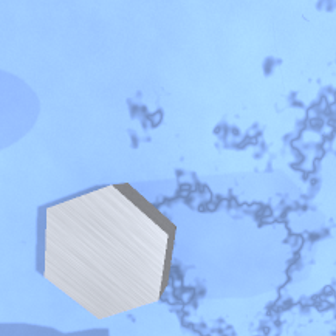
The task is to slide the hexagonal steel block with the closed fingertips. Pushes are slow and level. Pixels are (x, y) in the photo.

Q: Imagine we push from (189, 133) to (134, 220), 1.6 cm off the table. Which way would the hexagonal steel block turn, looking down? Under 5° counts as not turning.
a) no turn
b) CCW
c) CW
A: a
